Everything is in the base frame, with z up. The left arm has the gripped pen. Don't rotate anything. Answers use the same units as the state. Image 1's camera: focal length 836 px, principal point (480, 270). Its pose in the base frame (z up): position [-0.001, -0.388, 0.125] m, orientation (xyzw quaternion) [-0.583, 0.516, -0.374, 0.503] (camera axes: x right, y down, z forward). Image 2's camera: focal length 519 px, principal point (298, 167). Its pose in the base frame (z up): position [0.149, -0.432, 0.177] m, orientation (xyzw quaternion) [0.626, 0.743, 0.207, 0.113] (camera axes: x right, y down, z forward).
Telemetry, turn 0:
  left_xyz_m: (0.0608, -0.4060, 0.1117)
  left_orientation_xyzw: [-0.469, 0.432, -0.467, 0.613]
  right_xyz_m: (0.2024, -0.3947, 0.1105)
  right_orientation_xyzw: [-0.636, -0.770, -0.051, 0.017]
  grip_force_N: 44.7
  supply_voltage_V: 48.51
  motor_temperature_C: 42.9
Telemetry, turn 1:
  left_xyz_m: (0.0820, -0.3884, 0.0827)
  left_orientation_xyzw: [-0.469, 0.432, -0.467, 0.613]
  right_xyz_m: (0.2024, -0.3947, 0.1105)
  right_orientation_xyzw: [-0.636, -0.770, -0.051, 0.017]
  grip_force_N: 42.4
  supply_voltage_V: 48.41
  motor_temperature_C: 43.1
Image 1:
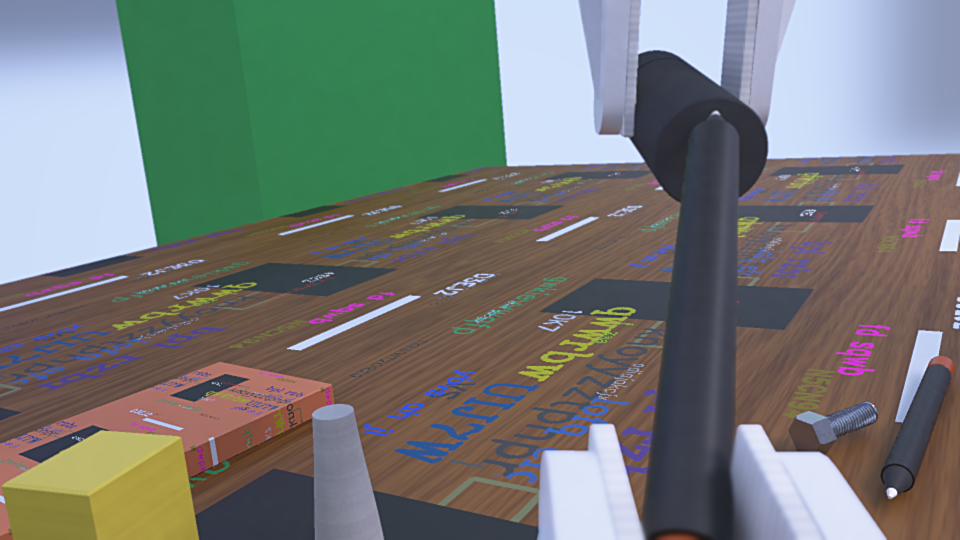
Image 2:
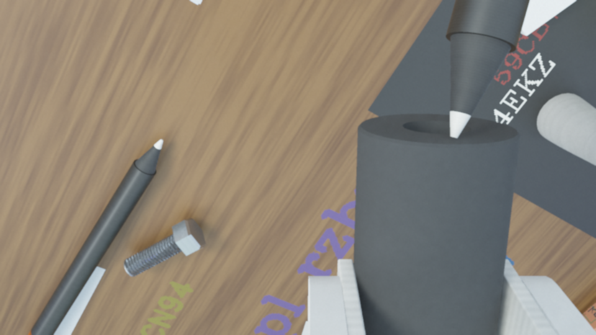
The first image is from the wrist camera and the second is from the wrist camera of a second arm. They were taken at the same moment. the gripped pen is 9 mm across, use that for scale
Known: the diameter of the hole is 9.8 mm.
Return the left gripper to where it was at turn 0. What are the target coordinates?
(0.0608, -0.4060, 0.1117)

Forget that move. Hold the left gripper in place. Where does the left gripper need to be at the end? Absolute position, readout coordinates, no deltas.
(0.0820, -0.3884, 0.0827)
